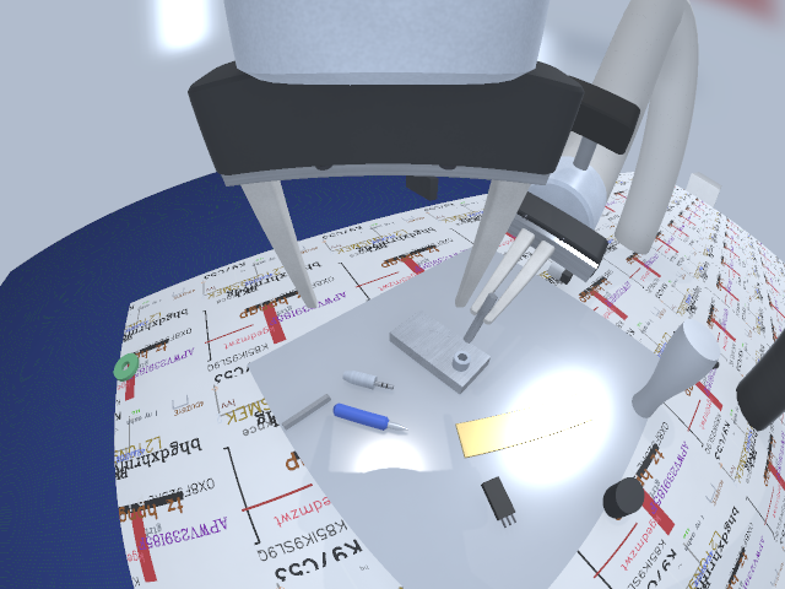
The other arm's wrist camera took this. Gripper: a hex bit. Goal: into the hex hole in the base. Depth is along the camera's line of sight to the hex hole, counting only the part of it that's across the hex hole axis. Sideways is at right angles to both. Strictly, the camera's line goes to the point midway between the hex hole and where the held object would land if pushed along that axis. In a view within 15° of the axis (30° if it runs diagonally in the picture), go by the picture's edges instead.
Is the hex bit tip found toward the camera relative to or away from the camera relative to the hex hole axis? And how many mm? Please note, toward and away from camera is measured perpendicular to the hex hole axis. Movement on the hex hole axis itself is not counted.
1 mm away
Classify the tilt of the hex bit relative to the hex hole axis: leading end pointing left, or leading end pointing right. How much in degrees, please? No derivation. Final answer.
13° left
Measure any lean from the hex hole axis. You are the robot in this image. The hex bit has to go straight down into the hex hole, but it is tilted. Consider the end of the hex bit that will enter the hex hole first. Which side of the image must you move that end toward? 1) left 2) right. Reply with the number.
2
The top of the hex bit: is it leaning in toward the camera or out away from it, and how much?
Out away from the camera, 11 degrees
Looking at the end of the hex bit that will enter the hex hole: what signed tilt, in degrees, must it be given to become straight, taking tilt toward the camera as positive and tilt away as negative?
-11°
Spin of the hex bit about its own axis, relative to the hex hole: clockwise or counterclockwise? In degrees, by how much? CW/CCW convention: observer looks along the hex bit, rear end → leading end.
Can't tell exactly from this view: somewhere between 0° and 39° counterclockwise. A closer look or another angle would help.
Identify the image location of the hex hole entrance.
[462, 357]
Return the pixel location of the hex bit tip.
[467, 340]
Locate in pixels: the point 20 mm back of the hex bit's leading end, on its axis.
[480, 318]
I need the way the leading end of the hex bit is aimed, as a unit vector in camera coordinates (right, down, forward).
[-0.28, 0.78, 0.56]
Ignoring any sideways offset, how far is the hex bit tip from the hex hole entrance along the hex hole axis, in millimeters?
17 mm
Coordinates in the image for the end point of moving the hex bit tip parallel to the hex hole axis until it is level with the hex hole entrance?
[462, 355]
